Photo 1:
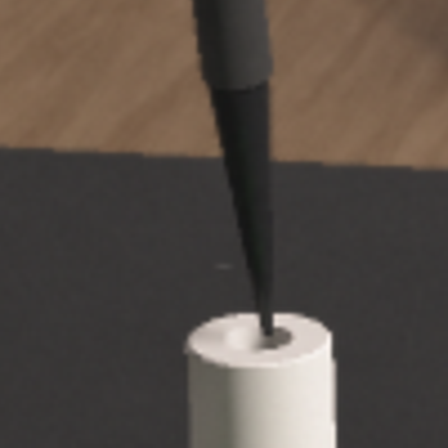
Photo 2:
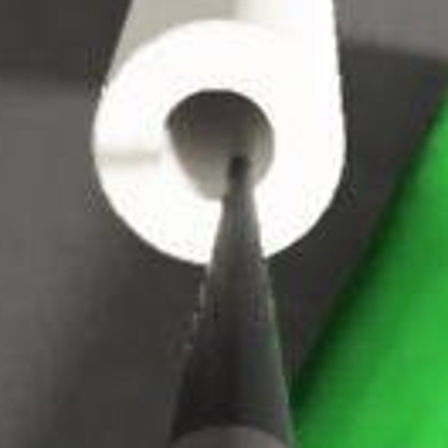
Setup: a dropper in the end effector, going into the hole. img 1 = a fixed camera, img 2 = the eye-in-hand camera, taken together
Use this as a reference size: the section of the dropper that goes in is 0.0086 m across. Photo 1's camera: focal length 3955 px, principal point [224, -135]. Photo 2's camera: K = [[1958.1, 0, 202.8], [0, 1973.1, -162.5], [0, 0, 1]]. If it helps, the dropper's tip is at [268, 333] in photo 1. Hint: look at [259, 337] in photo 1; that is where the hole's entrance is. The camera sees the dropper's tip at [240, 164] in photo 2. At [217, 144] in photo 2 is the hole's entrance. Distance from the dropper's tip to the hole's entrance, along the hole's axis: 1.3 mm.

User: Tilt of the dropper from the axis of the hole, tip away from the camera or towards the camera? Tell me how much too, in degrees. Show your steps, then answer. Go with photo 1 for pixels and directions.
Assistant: If it were straight, the dropper would be seen about 69° from end-on
It's seen about 59° from end-on
Its rear end leans 69 - 59 = 10° towards the camera, so its tip points away from the camera
So: 10° away
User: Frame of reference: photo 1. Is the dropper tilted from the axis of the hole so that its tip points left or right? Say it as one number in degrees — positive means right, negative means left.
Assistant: +4
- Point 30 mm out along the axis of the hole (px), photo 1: [250, 134]
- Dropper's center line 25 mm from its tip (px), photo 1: [249, 176]
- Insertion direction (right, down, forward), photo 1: [0.04, 0.97, 0.25]
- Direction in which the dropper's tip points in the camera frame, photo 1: [0.11, 0.91, 0.41]
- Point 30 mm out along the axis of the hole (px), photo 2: [201, 285]
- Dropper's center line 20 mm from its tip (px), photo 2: [236, 302]
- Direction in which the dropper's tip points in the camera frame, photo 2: [0.04, -0.33, 0.94]
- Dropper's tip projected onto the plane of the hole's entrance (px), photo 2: [241, 159]
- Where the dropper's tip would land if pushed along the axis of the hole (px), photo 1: [268, 342]
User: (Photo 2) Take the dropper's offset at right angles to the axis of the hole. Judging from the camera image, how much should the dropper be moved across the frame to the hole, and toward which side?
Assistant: 2.0 mm toward the left
